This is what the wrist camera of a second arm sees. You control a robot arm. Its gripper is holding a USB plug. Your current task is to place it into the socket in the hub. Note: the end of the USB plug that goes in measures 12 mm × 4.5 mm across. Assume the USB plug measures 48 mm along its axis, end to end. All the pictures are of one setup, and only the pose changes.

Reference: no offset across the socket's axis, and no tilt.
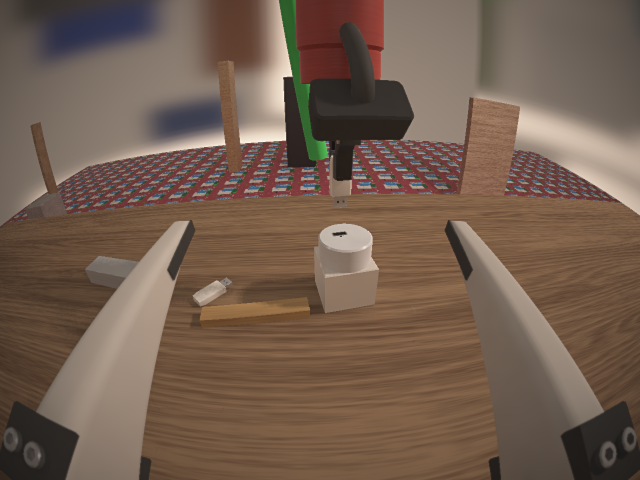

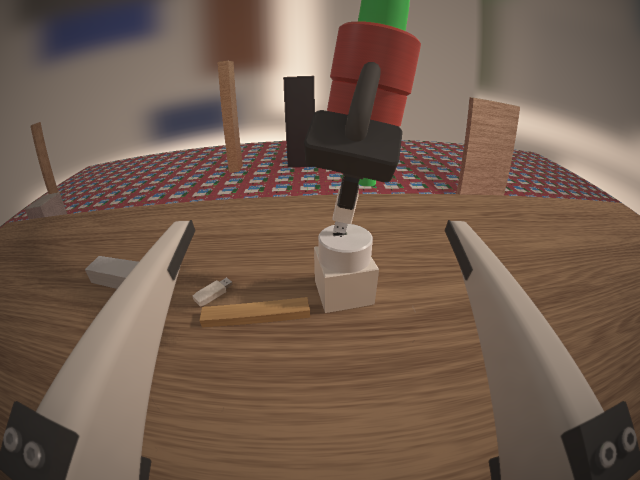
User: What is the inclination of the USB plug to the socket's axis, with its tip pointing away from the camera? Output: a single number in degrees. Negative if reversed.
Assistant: -3

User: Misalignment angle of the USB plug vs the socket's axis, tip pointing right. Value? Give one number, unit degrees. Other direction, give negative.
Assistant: -11

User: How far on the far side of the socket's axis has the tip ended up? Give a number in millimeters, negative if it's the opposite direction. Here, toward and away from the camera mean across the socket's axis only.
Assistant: 1.5
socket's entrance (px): x=339, y=233

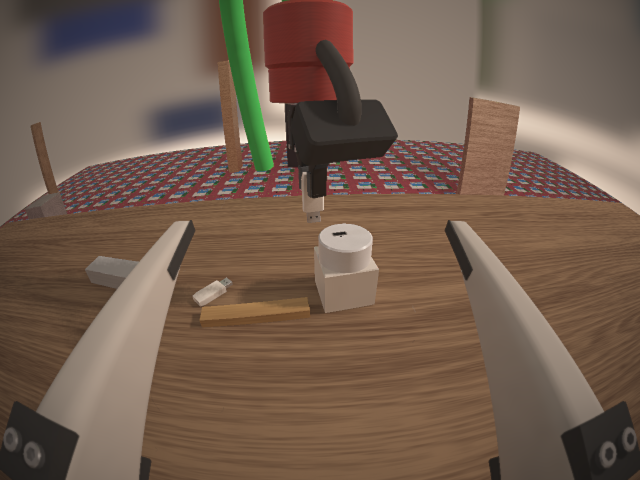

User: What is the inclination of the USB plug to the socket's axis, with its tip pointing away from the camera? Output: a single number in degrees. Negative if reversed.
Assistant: 0

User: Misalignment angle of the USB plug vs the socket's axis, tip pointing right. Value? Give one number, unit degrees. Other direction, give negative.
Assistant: 0

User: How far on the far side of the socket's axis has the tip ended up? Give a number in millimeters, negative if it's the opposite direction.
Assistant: -4.0
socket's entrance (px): x=339, y=233

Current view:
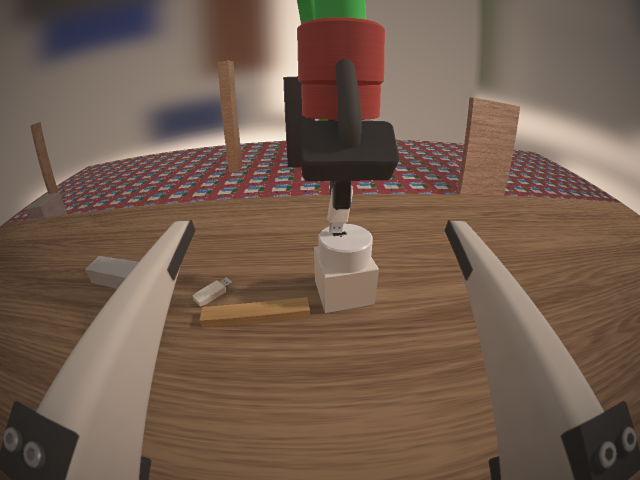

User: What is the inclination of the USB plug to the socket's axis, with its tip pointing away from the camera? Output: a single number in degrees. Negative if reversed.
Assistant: -4

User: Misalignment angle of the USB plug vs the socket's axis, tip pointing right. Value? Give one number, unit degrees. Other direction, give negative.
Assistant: -8

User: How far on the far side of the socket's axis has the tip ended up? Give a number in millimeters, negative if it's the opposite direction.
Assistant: -1.2
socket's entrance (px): x=339, y=233

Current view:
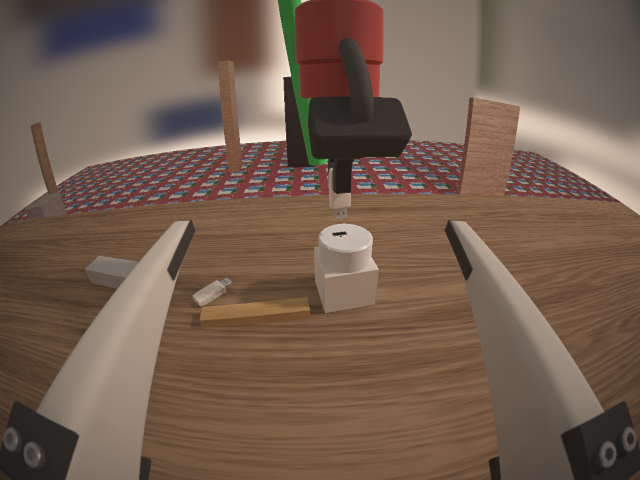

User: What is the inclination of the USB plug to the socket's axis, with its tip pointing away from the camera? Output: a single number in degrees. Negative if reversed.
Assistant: -2

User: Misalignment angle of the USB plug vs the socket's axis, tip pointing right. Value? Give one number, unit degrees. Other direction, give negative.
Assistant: 2

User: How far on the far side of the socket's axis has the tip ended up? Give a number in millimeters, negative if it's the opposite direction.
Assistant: -1.5
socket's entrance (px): x=339, y=233

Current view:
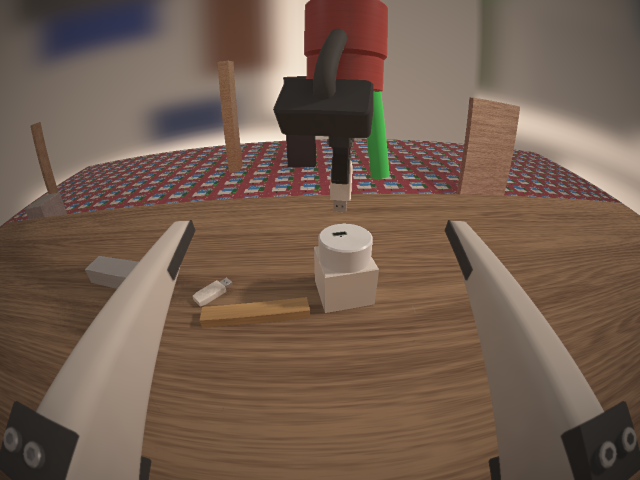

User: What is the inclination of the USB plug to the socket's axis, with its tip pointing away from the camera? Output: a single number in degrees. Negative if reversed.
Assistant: -5

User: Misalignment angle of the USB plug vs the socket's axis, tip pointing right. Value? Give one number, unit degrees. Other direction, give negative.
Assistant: -2

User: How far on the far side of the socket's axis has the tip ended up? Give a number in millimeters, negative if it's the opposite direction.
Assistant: 0.0
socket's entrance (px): x=339, y=233

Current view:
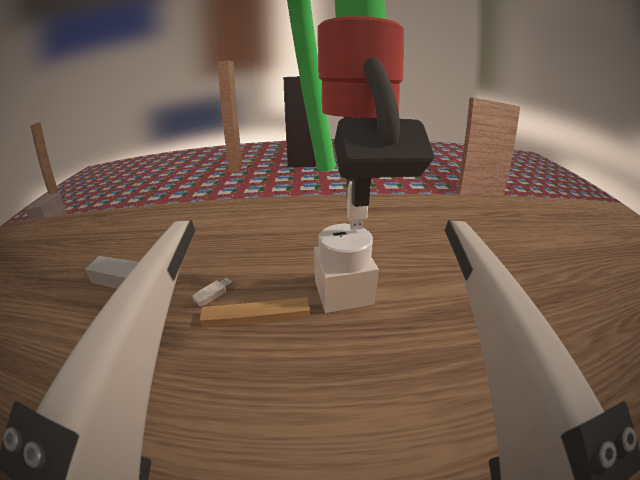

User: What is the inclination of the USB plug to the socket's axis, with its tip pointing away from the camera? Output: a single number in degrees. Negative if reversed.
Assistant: 0

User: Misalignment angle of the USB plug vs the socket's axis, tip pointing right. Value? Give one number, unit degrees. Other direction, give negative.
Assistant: 0

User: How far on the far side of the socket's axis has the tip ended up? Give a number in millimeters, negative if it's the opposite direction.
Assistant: 4.4
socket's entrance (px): x=339, y=233

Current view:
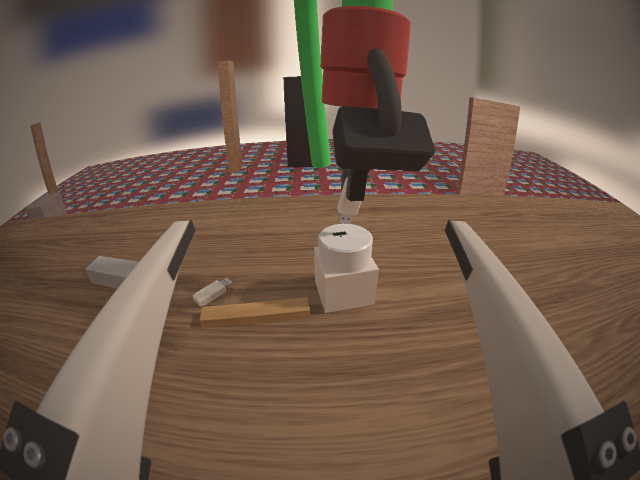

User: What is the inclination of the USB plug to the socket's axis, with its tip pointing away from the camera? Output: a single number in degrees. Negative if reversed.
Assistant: 1

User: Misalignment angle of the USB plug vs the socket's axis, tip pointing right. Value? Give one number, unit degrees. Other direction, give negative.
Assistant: -14

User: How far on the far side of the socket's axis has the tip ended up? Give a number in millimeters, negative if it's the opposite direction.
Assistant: 0.8
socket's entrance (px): x=339, y=233
